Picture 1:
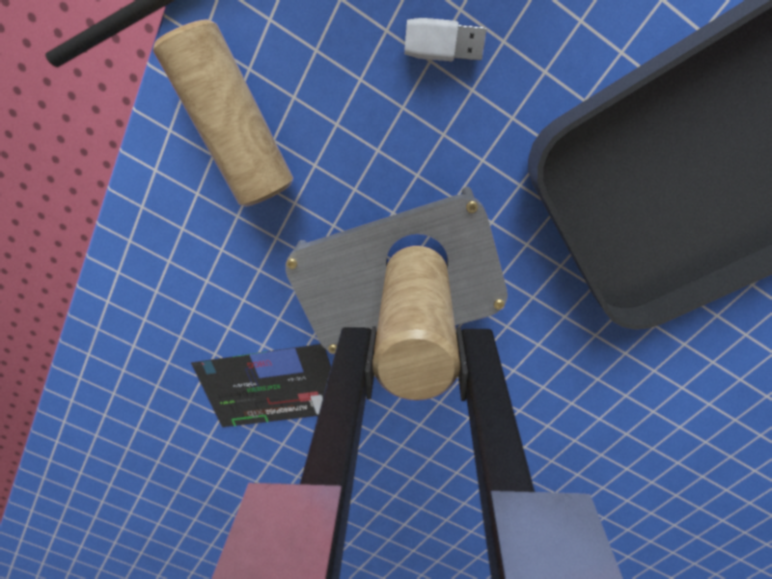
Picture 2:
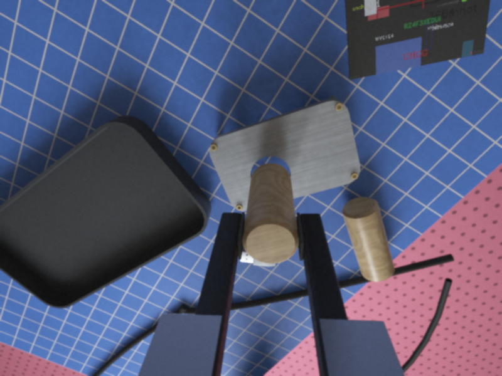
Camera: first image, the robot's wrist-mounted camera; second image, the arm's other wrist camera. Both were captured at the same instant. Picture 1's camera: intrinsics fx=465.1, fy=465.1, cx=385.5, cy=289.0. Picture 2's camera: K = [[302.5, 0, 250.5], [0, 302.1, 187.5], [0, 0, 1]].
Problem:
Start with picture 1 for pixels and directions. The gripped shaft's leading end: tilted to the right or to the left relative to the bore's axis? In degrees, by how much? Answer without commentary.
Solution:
0°

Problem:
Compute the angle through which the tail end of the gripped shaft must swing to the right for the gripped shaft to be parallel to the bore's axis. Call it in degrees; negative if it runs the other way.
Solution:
0
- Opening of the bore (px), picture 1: [417, 263]
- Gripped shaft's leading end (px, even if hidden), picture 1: [416, 273]
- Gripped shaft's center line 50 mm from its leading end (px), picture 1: [416, 332]
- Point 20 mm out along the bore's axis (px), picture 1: [417, 282]
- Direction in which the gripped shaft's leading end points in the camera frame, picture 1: [0.06, -0.46, 0.88]
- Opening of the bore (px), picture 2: [270, 175]
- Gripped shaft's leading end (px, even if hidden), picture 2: [270, 180]
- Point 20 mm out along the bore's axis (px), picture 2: [270, 187]
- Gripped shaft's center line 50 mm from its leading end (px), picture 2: [270, 219]
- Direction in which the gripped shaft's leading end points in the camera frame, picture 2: [0.06, -0.46, 0.88]
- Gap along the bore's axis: 9.9 mm
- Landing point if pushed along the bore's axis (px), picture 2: [270, 174]
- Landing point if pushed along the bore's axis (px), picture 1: [416, 264]
